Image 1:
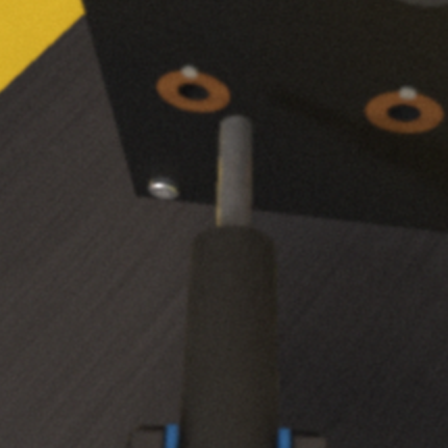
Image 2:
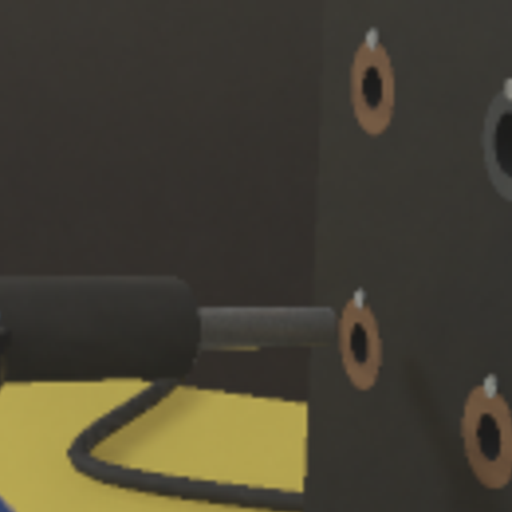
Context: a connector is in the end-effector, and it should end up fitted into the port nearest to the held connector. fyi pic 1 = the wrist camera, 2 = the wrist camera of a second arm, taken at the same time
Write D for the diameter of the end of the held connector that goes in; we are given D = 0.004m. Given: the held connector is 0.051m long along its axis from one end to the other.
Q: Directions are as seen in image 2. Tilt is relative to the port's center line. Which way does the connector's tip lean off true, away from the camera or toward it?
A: Away

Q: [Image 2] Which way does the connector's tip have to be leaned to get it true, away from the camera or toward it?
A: Toward

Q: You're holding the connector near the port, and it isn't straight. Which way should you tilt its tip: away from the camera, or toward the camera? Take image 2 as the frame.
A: toward

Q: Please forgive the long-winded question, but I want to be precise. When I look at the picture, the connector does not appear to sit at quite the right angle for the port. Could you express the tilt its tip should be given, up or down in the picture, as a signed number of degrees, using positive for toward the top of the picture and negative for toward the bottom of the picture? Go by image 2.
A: +4°

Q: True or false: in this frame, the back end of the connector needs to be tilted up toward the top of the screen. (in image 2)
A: False

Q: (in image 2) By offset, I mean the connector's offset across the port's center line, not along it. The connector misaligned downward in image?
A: No

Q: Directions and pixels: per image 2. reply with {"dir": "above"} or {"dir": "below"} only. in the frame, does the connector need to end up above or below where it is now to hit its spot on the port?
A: {"dir": "below"}

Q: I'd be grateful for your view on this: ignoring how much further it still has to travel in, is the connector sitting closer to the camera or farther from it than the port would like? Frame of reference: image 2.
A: closer

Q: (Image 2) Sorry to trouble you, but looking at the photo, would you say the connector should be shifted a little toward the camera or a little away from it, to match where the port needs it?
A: away
